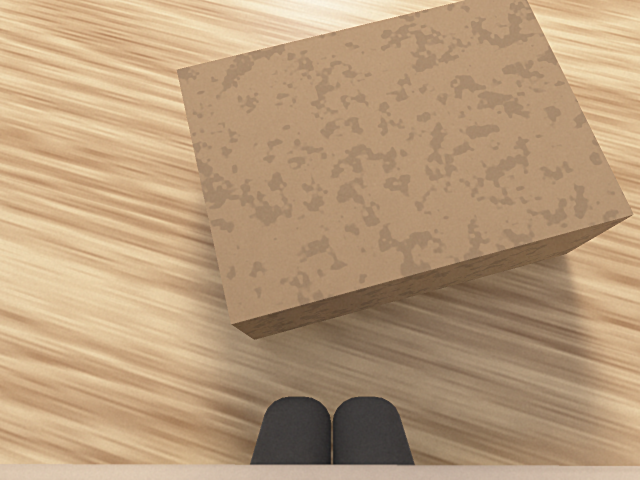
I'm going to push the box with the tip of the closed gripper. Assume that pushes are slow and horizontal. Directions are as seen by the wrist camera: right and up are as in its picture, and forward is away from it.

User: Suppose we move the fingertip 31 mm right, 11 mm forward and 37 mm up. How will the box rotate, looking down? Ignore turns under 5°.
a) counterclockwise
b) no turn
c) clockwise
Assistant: a
